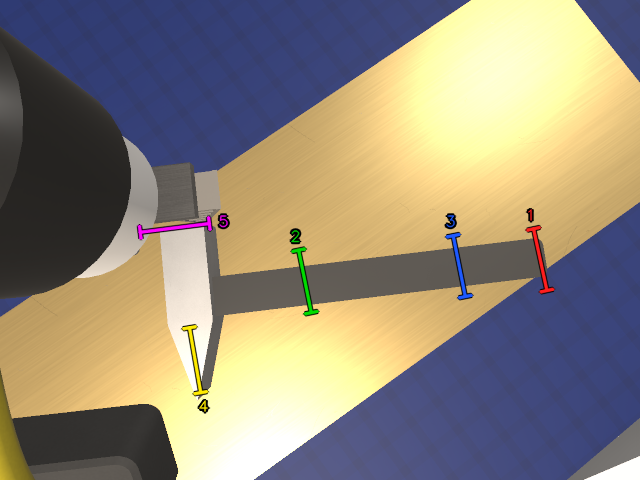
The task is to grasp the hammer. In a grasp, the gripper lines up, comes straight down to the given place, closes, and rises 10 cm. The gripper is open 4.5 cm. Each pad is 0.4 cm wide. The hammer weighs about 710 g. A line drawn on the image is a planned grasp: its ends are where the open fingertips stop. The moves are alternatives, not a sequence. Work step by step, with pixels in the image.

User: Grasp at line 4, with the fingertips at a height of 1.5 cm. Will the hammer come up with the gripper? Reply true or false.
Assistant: Open fingertips: (189, 327) and (200, 392)
Way in: a finger hits the hammer at (178, 331).
Answer: false

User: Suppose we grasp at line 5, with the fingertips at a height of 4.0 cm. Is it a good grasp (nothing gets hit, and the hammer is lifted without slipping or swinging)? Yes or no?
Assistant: Open fingertips: (140, 232) and (209, 223)
Way in: clear.
Between the pads: nothing. They close 1.0 cm short of it.
Answer: No
